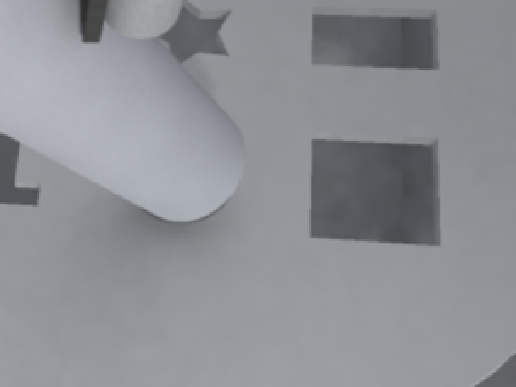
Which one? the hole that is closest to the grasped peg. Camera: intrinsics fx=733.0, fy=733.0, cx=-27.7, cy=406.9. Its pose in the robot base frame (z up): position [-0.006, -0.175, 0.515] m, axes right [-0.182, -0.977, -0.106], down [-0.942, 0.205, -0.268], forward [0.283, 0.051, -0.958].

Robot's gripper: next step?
Tilt the grasped peg's top 22° to the right and 24° further from the camera, pivoting on its bottom. Shift the grasped peg 0.9 mm to the left and 3.0 mm further from the camera. Then push it straight in.
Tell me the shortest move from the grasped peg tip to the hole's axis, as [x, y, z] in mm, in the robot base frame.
[3.1, -0.7, 0.0]
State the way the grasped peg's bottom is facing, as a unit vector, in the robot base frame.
[0.15, -0.52, -0.84]
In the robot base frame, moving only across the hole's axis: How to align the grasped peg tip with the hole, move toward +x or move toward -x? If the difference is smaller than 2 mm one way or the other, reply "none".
+x
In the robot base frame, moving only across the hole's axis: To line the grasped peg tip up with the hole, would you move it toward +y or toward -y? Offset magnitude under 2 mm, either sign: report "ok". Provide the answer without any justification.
ok
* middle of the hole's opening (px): (180, 175)
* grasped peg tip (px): (187, 165)
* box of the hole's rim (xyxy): [126, 130, 235, 223]
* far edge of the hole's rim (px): (193, 131)
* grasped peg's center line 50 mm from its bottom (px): (84, 85)
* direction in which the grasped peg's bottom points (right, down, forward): [0.57, -0.02, 0.82]
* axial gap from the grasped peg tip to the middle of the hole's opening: 8.9 mm
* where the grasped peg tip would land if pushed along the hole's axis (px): (181, 187)
